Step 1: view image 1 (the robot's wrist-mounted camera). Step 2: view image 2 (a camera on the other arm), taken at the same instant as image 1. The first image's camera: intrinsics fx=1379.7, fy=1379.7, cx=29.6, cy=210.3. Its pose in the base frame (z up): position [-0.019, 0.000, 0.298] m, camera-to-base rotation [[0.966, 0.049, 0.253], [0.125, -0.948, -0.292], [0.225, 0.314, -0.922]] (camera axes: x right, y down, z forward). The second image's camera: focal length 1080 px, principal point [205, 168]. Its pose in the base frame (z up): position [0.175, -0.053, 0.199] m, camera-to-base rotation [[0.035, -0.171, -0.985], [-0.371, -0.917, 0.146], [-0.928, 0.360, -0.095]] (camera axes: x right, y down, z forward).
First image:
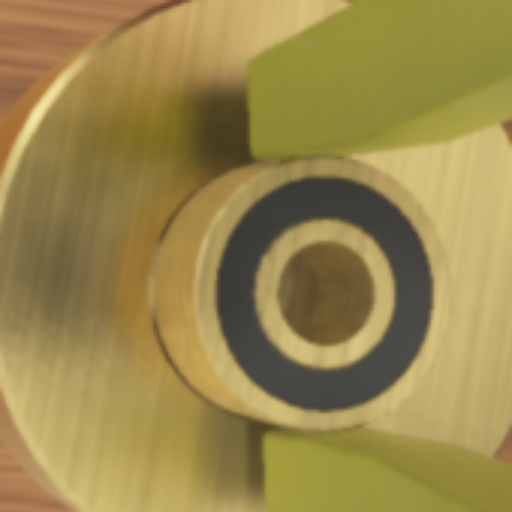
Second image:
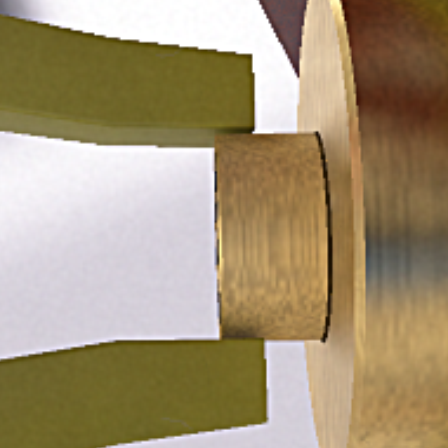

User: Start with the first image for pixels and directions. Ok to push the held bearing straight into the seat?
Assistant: Yes. It's lined up and straight, so guide it straight in.
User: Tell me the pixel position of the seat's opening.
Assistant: [272, 291]
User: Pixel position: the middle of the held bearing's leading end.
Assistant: [274, 290]
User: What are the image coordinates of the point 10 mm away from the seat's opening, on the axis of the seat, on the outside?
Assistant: [313, 293]
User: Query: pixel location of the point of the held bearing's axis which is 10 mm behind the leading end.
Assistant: [316, 293]
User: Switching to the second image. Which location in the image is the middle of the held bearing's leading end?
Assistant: [315, 235]
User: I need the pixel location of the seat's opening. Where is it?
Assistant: [319, 236]
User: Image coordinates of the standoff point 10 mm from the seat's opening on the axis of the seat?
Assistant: [238, 238]
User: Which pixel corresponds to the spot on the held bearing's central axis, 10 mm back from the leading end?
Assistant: [234, 237]
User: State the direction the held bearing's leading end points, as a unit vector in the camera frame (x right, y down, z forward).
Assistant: [1.00, -0.03, 0.01]
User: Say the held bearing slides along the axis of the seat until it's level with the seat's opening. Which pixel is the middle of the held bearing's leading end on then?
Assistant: [318, 235]
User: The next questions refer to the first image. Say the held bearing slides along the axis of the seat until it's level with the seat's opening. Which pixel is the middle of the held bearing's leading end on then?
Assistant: [272, 290]
